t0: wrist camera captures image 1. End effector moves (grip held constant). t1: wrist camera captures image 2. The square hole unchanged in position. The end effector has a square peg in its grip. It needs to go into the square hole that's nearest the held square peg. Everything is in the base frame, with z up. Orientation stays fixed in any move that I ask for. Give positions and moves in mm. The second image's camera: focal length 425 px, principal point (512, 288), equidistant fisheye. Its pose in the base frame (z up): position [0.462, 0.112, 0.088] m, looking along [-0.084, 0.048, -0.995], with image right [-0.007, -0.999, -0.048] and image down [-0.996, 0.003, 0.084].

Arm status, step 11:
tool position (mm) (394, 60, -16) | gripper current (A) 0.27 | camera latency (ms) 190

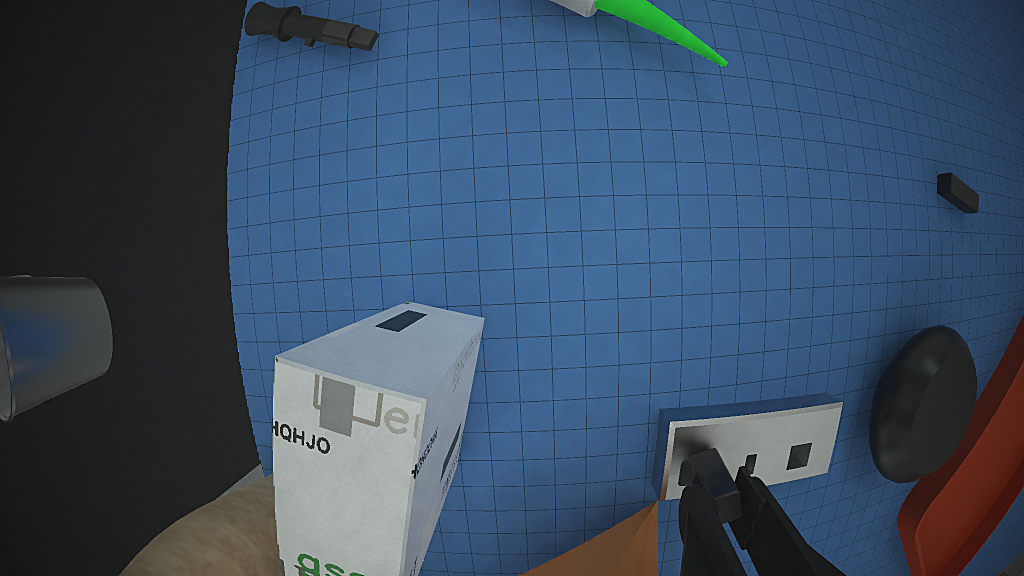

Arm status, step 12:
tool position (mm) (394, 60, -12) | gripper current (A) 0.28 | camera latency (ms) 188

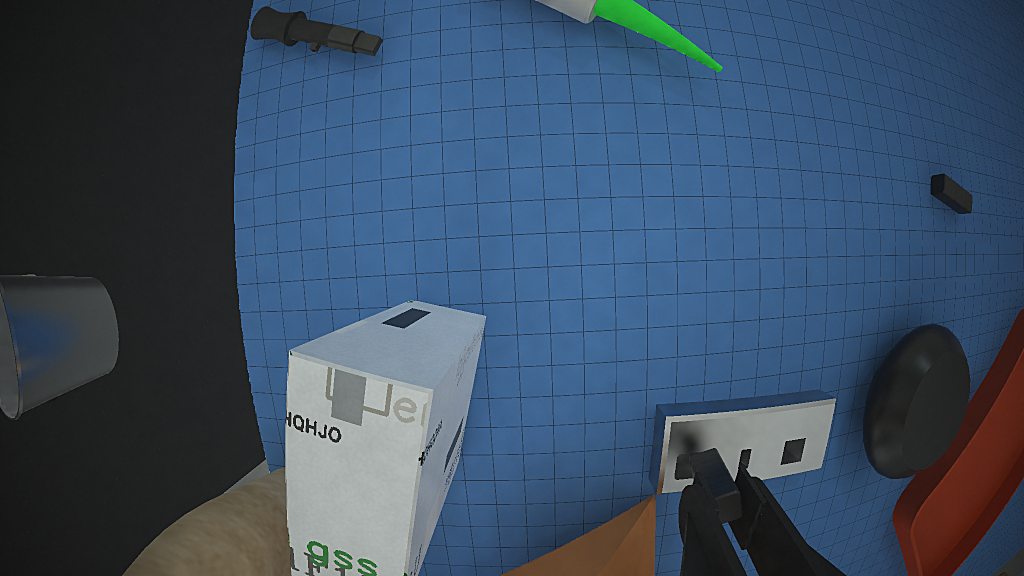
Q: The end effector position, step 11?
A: (394, 60, -16)
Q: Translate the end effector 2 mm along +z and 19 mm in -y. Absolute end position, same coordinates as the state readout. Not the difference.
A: (394, 41, -10)
